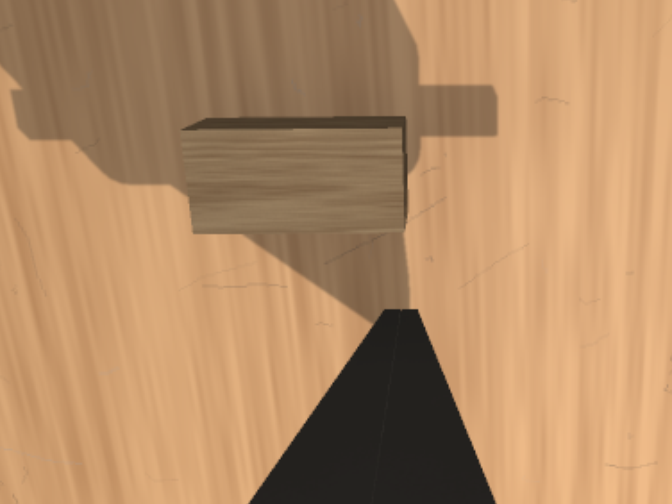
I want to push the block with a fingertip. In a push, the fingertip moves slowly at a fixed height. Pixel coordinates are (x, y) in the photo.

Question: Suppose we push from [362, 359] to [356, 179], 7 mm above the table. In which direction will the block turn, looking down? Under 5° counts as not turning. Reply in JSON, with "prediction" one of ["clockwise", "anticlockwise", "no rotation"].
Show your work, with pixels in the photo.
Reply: In the photo, it goes mostly up.
The center of mass is at [302, 173].
The push's line passes right of the center of mass.
Pushing up, right of the center of mass, turns it counterclockwise.
Answer: {"prediction": "anticlockwise"}
